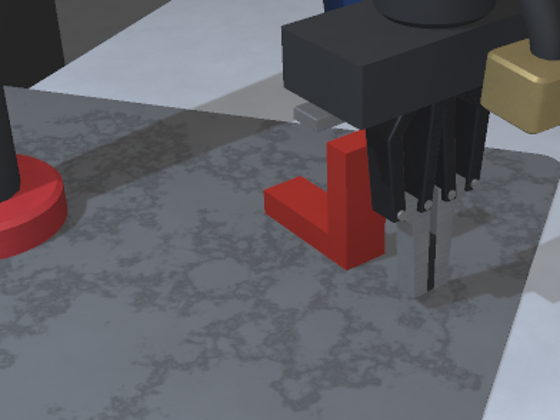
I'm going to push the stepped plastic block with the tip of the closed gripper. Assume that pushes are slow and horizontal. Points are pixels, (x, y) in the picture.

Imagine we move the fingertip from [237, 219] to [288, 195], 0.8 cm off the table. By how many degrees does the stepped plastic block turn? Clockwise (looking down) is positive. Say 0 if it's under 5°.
27
